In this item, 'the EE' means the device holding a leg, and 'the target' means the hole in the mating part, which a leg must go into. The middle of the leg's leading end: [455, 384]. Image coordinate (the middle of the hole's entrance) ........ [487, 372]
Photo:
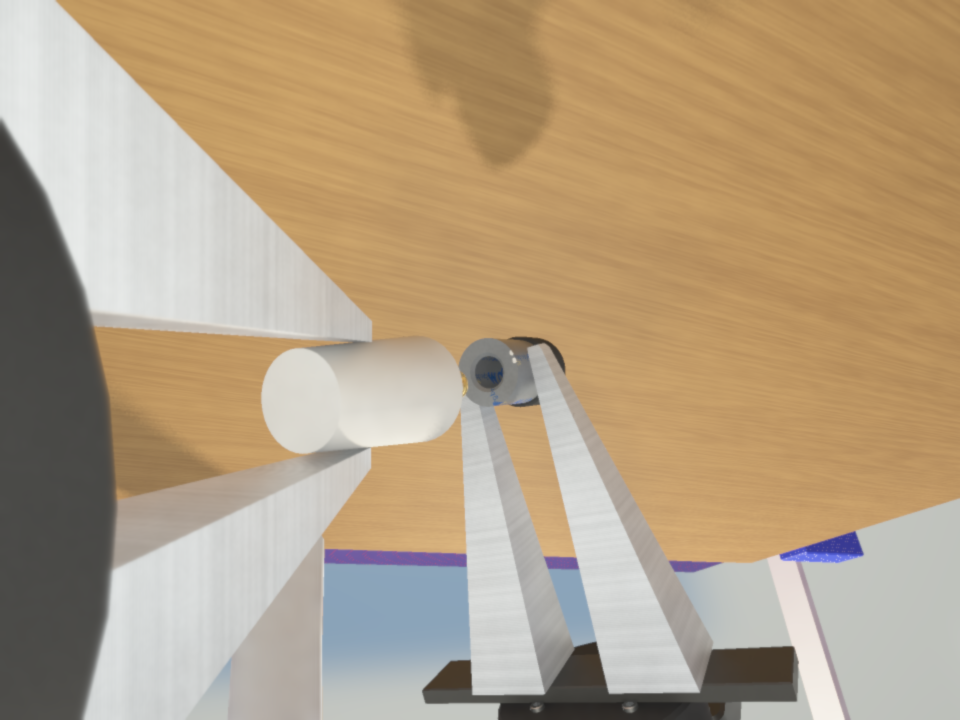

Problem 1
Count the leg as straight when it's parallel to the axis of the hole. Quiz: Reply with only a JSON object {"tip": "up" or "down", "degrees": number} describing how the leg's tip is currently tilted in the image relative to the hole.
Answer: {"tip": "up", "degrees": 2}

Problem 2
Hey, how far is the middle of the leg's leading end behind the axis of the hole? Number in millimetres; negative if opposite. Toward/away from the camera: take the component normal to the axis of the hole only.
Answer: 2.2

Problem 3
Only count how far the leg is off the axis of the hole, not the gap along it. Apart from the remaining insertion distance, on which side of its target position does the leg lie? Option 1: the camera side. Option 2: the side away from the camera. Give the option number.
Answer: 2

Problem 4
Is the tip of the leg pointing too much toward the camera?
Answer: No

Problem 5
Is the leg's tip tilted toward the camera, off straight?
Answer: No.
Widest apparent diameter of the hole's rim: 33 px
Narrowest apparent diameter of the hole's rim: 28 px
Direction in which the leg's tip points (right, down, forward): [0.46, -0.03, 0.89]
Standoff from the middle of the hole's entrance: 17.2 mm
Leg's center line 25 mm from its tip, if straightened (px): [408, 387]
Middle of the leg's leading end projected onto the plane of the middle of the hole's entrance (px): [482, 383]
